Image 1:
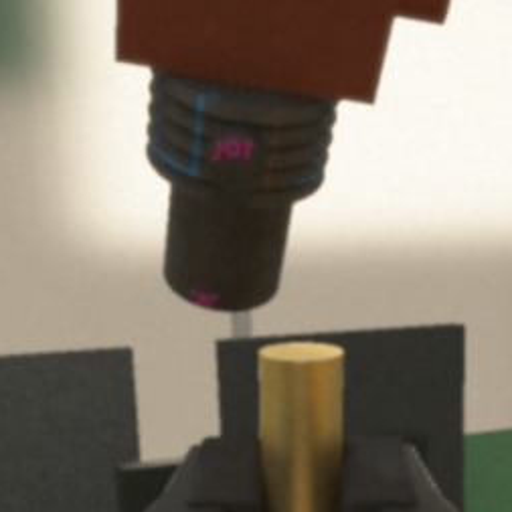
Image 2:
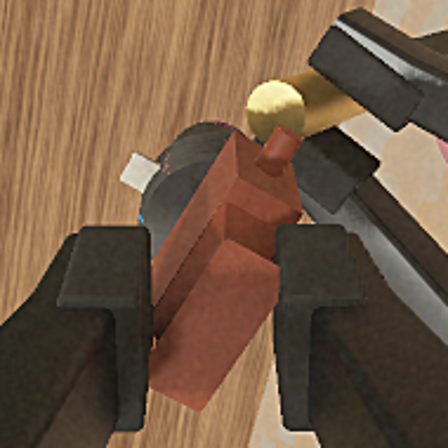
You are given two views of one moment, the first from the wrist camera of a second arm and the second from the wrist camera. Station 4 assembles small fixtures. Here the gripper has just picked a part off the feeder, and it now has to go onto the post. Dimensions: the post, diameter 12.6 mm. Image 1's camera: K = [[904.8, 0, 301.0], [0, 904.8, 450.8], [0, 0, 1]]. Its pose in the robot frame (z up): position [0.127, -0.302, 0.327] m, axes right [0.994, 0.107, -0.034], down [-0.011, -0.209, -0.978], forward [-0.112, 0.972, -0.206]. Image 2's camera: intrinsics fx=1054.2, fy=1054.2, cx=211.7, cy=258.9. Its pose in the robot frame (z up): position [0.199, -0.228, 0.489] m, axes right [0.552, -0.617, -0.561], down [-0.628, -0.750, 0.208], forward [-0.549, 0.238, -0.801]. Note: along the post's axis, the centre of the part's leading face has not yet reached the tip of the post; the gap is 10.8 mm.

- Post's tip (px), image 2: (275, 114)
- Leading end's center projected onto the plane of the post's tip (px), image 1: (223, 349)
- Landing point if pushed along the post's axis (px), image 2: (237, 154)

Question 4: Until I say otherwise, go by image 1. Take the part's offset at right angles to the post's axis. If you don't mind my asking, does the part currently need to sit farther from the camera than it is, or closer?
closer

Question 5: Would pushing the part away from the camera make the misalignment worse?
Yes
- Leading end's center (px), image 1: (221, 277)
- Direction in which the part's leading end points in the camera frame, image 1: [-0.17, 0.69, 0.70]
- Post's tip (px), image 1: (301, 351)

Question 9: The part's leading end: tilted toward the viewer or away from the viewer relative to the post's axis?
Away
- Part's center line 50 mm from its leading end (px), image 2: (212, 272)
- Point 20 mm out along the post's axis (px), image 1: (300, 214)
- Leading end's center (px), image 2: (212, 164)

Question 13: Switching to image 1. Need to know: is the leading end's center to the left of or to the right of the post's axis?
Left

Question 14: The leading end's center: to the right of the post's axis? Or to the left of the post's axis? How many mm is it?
Left, 11.7 mm
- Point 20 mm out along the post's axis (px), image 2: (228, 130)

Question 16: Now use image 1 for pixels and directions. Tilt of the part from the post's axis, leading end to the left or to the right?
Left
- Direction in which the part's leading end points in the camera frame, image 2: [0.00, -0.40, 0.92]

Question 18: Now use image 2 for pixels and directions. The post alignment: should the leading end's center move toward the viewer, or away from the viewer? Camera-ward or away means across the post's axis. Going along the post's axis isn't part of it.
Toward

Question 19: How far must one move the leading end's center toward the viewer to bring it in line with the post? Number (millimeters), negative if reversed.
11.0
